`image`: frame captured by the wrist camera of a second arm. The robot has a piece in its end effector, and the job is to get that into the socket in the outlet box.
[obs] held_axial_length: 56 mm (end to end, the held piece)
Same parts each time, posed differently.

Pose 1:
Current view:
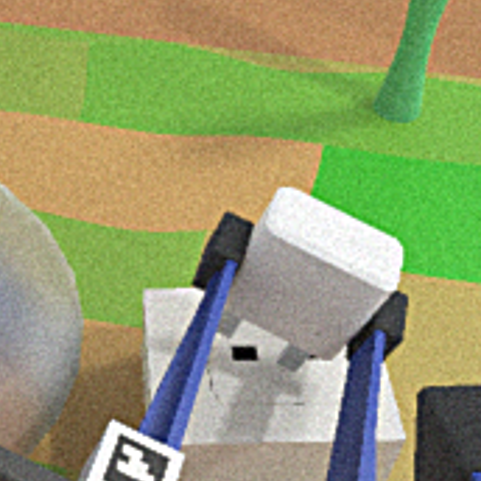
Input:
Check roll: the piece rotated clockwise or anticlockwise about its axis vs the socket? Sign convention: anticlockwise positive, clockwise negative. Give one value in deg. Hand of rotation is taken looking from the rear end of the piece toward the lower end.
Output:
-24
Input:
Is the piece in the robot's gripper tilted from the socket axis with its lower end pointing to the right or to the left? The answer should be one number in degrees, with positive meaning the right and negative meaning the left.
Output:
-16
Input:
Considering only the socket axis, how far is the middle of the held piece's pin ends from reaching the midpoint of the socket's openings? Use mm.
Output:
4.0 mm

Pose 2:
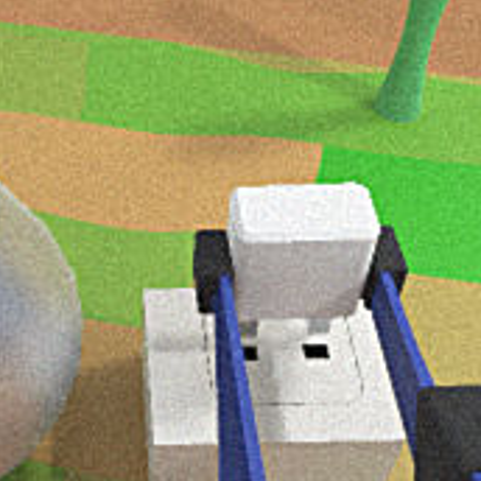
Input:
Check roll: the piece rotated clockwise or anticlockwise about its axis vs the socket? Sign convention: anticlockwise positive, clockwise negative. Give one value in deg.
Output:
0
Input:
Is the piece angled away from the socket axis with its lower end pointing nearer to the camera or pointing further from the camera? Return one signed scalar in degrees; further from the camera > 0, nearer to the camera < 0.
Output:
-1
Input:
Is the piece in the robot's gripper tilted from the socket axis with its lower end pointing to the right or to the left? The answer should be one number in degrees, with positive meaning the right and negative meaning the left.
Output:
1
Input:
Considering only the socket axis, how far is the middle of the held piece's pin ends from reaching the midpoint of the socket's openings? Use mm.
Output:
5.6 mm
